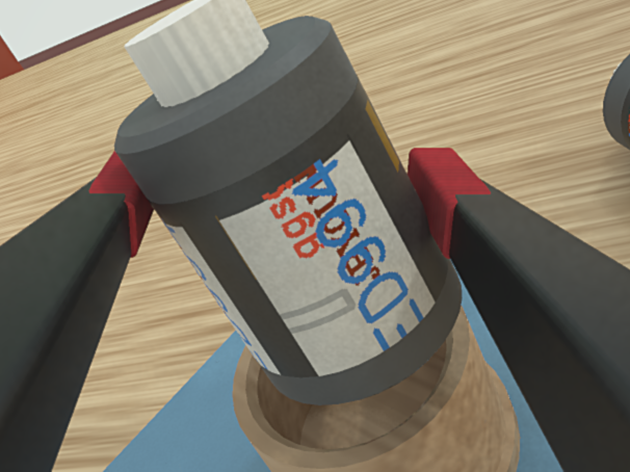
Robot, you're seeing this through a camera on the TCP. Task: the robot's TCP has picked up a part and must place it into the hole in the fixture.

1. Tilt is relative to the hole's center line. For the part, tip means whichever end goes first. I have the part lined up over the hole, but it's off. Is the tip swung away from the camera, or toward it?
Toward the camera.
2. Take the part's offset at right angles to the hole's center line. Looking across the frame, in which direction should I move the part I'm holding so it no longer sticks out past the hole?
To the left.
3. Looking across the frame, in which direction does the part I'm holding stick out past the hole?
To the right.
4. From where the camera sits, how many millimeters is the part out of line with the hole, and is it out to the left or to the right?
6.3 mm, to the right
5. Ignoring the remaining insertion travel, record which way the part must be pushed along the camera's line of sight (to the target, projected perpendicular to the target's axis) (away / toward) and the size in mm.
Away, 6.7 mm
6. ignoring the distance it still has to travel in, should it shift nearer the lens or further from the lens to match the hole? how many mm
further from the lens, 6.7 mm
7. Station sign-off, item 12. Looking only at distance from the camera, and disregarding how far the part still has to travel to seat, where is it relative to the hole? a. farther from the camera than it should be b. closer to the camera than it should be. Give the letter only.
b
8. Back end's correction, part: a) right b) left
a
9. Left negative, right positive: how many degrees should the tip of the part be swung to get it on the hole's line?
-2°
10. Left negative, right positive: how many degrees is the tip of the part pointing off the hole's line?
2°
